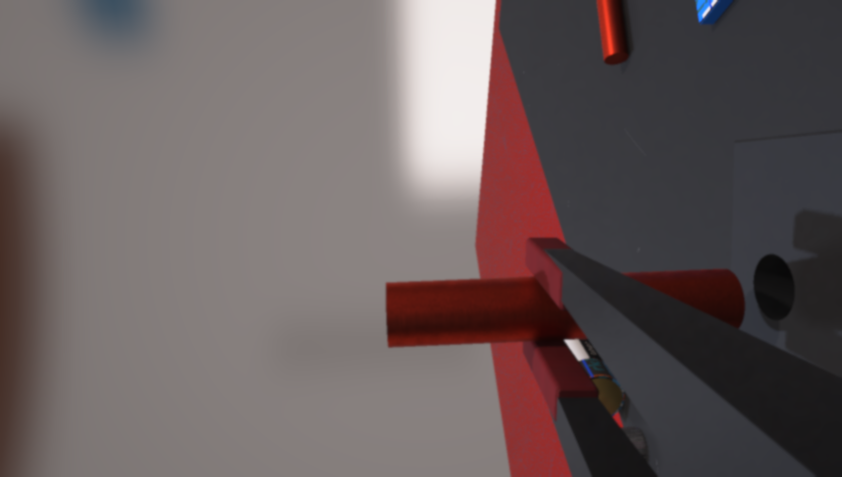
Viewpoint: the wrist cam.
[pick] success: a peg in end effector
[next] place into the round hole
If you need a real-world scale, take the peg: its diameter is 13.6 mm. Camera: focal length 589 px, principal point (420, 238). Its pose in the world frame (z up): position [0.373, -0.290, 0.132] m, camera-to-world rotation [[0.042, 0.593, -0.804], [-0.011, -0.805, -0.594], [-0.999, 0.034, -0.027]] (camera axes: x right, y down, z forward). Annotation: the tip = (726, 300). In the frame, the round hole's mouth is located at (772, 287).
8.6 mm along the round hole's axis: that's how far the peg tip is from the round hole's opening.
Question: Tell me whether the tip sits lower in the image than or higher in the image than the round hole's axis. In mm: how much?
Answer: 2.5 mm lower
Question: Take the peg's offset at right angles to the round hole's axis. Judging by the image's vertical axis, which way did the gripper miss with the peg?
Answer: Down
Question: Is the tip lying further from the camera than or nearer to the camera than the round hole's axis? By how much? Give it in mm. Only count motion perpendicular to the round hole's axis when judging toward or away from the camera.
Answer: 2.7 mm further
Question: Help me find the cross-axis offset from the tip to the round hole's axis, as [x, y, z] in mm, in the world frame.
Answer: [0.3, 3.7, 0.0]
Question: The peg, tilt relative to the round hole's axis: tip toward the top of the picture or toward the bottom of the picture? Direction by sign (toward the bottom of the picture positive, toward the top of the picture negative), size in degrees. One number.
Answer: -0.3
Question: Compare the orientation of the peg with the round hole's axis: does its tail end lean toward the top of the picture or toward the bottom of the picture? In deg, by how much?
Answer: 0.3° down
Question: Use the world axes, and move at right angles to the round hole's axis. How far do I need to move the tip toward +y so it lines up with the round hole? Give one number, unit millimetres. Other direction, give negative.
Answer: 3.7
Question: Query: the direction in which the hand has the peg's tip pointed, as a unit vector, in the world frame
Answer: [0.00, 0.00, -1.00]
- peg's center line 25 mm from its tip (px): (610, 305)
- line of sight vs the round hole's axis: 57.8°
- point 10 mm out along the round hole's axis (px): (726, 288)
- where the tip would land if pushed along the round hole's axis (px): (766, 299)
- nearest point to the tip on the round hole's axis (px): (732, 288)
